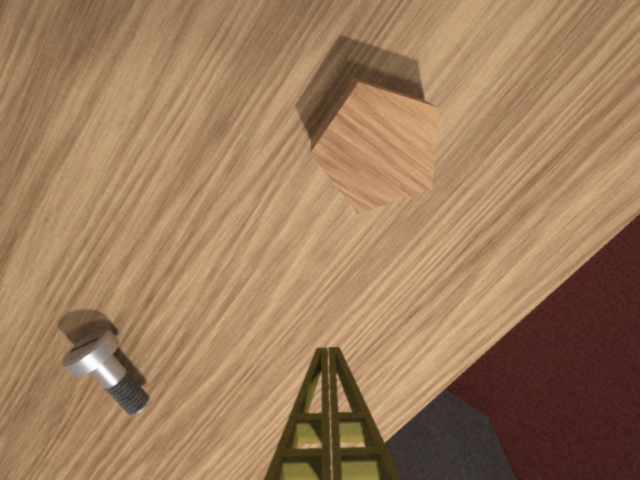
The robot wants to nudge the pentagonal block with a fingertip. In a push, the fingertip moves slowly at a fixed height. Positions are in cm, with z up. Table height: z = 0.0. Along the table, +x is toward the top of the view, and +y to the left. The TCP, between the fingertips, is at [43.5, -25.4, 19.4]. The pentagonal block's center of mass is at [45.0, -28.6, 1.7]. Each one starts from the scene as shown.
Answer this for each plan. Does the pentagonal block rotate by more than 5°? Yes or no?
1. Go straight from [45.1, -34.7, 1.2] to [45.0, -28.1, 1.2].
No
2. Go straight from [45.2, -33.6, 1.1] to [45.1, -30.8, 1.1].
No
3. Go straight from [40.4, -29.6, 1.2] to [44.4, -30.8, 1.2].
Yes
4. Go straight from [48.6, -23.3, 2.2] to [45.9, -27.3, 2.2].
No
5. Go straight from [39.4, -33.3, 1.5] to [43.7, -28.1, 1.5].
Yes
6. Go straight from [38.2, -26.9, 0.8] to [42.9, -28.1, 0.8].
No
